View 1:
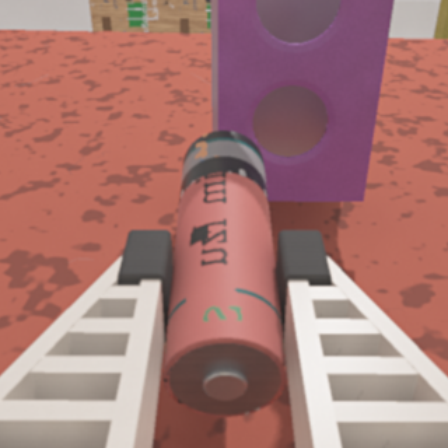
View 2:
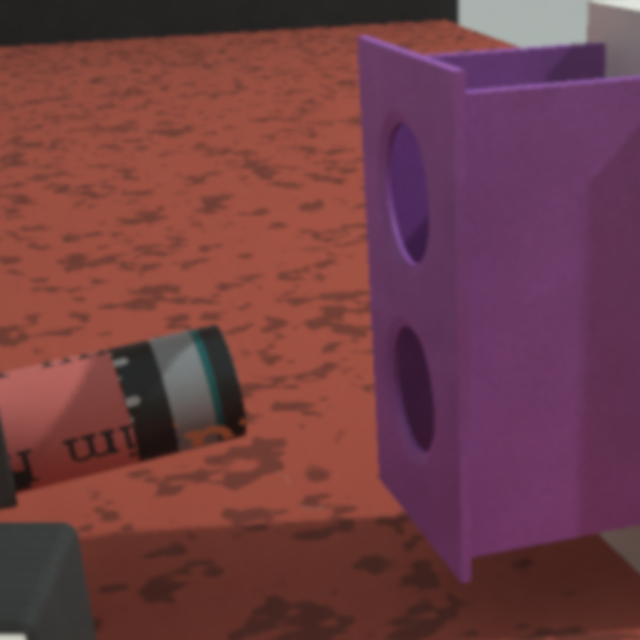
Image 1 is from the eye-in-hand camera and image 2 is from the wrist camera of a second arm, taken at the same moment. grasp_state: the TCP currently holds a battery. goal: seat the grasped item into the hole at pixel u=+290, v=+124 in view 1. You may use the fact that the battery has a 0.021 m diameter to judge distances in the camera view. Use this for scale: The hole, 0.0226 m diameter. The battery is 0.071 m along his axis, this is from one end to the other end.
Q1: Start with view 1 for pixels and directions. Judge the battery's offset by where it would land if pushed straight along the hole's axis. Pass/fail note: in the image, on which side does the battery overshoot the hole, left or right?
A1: Left

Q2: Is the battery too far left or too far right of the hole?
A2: left

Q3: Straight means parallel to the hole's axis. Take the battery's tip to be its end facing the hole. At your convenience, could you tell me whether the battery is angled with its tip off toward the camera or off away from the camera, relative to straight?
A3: Toward

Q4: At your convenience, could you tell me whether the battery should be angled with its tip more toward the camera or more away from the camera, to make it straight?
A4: Away
